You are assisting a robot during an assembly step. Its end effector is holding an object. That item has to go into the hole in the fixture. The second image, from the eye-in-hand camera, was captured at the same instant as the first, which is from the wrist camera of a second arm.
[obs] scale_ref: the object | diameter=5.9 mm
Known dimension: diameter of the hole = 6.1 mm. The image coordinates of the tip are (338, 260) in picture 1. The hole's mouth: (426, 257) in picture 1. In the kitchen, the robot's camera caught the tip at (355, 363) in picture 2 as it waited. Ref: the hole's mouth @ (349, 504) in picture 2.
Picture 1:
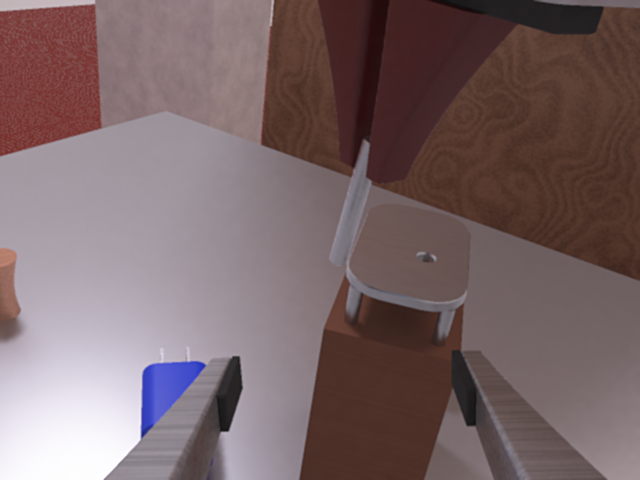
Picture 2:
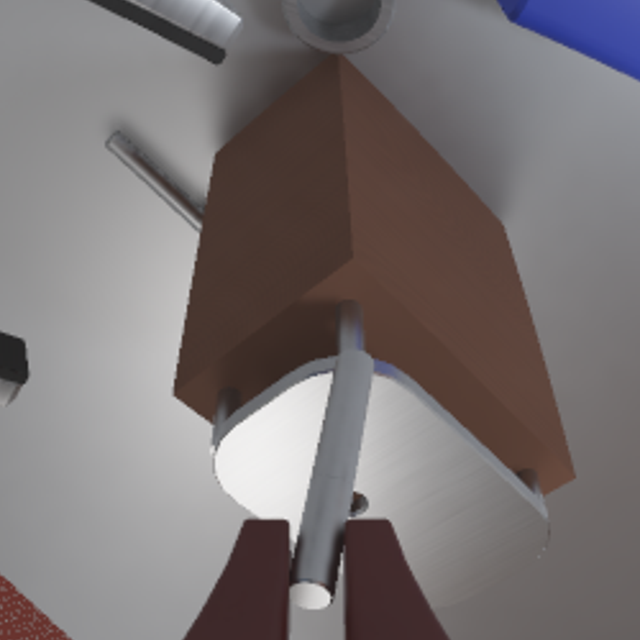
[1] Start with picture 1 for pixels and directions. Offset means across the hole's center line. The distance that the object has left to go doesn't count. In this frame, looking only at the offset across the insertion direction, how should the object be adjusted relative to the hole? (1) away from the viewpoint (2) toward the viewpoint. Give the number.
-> 1
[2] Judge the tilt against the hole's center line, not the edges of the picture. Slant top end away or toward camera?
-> away
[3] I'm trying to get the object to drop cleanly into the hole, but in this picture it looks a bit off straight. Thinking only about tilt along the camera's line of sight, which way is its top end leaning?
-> Toward the camera
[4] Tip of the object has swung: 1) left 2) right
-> 1
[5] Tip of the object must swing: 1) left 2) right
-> 2
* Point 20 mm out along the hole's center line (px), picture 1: (438, 208)
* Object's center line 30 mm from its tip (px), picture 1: (361, 181)
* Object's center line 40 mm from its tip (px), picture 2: (314, 571)
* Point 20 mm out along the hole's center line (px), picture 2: (351, 590)
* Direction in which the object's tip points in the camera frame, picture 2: [0.19, -0.70, 0.69]
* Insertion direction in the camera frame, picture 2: [0.04, -0.71, 0.70]
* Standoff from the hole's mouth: 0.87 cm
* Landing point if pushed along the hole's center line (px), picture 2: (353, 328)
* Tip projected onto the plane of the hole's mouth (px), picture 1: (334, 283)
